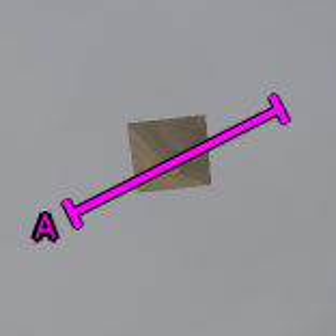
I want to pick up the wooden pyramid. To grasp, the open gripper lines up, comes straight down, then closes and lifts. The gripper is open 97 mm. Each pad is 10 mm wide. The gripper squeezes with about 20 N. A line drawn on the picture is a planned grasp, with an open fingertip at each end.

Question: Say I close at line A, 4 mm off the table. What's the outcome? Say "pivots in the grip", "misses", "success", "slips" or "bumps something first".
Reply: slips
